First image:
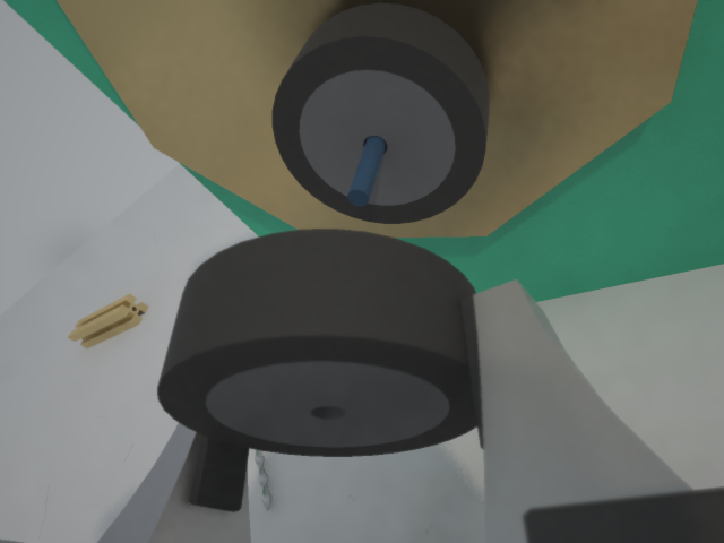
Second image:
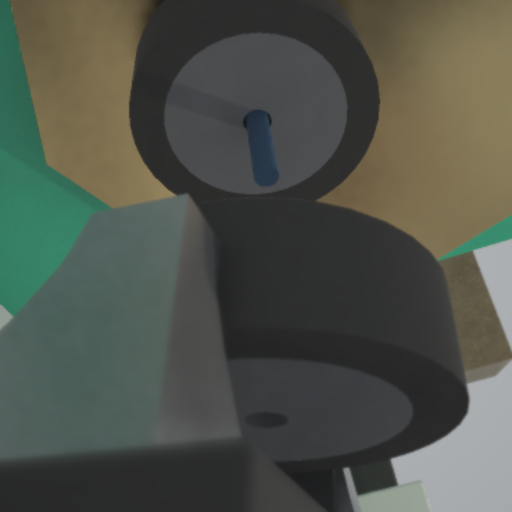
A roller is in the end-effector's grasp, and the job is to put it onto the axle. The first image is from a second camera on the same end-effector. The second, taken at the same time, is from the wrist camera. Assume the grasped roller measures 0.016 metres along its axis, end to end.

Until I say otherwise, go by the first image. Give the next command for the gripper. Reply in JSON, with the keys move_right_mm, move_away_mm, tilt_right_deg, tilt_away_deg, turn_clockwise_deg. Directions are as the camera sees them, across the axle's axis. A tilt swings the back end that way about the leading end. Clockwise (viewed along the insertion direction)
{"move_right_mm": -2.5, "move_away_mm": -1.6, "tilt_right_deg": -13, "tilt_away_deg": 0, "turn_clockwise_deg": 0}
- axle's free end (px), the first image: [358, 198]
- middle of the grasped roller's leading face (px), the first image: [333, 320]
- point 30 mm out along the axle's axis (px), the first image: [319, 316]
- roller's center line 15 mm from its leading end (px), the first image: [329, 404]
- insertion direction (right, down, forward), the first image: [0.21, -0.76, 0.61]
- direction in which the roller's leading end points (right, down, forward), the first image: [0.00, -0.81, 0.58]
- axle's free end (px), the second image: [266, 176]
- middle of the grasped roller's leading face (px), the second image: [268, 307]
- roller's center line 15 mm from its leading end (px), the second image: [266, 410]
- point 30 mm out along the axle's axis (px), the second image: [287, 305]
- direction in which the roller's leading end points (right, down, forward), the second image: [0.00, -0.81, 0.58]
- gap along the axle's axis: 29 mm
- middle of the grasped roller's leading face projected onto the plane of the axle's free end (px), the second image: [251, 183]
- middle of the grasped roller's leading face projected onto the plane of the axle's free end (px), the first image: [367, 207]
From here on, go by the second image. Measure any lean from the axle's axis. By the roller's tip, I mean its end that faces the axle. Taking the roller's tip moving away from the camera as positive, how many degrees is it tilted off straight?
-10°
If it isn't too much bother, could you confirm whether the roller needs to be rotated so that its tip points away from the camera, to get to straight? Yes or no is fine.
Yes
